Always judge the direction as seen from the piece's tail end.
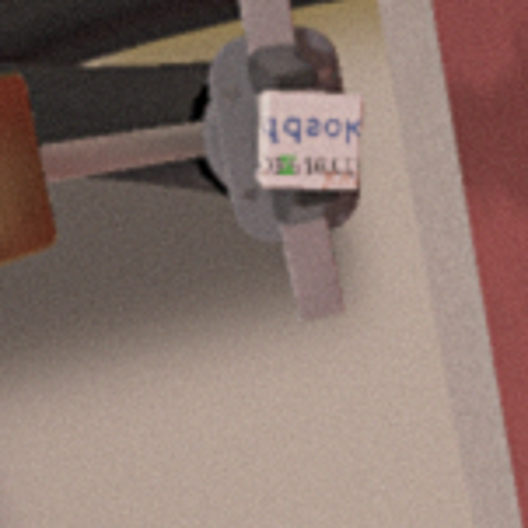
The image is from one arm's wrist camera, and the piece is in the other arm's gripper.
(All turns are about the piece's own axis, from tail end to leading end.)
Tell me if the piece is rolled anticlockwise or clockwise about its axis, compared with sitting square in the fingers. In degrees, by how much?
anticlockwise, 13 degrees
